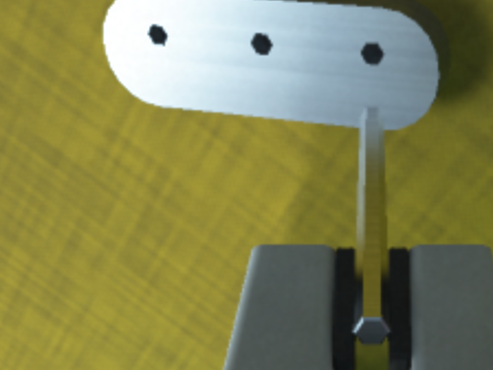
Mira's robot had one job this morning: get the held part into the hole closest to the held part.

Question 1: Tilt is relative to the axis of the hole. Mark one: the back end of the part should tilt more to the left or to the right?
left

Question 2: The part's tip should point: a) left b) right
b

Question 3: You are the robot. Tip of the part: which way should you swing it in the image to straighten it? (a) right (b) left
a

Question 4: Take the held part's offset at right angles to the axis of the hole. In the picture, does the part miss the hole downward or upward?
It misses downward in the picture.

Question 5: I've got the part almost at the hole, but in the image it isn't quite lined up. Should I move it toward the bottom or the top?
top

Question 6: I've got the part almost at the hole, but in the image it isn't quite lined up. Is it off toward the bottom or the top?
bottom

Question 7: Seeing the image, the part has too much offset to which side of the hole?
The right

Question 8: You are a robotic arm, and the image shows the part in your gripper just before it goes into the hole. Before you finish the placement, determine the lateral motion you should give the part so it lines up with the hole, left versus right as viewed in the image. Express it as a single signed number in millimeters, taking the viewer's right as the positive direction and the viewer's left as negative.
-4.8 mm

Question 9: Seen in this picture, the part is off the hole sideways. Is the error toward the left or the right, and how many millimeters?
Toward the right, 4.8 mm

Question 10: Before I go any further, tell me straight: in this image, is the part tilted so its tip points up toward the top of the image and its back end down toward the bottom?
No

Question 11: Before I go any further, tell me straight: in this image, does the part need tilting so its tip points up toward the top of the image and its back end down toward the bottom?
Yes
